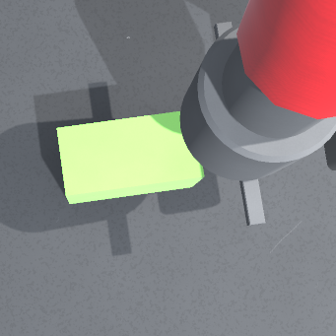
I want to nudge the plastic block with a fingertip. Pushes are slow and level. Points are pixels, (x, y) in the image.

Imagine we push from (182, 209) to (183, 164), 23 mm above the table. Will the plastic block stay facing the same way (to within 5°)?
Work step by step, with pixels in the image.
In the image, it goes mostly up.
The center of mass is at (128, 159).
The push's line passes right of the center of mass.
Pushing up, right of the center of mass, turns it counterclockwise.
Answer: No
